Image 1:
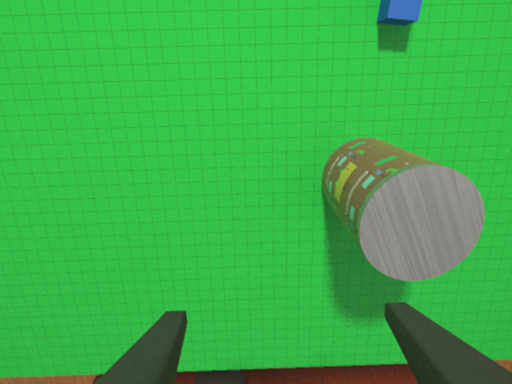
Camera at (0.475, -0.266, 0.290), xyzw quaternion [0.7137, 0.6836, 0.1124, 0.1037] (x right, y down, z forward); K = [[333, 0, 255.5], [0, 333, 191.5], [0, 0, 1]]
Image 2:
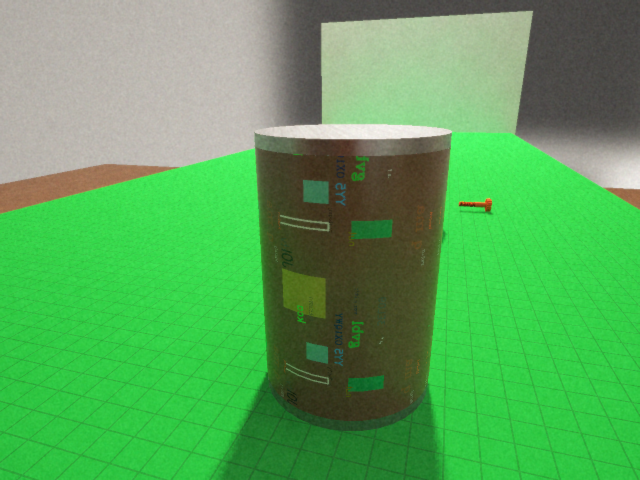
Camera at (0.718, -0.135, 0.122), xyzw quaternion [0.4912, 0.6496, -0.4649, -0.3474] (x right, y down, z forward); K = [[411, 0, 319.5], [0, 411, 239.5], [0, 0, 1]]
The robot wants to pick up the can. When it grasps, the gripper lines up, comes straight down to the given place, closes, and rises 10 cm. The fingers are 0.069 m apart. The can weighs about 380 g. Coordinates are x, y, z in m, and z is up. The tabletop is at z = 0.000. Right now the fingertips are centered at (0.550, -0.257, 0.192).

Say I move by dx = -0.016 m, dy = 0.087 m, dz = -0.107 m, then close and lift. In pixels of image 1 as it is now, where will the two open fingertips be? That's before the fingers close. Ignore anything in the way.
(350, 179) and (457, 175)

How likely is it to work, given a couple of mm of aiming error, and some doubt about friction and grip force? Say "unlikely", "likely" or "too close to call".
unlikely

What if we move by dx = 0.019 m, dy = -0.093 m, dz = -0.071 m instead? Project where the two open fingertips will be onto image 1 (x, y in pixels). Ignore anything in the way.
(48, 270) and (170, 265)

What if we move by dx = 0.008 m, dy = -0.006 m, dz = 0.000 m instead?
(173, 336) and (367, 329)

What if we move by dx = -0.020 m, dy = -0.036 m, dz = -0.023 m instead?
(101, 239) and (275, 232)

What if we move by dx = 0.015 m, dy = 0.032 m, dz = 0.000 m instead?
(278, 346) and (468, 339)

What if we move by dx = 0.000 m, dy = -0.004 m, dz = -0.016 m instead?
(184, 290) and (359, 284)

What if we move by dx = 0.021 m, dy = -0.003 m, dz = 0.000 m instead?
(183, 365) and (371, 357)

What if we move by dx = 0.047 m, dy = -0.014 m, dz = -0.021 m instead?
(176, 375) and (328, 369)
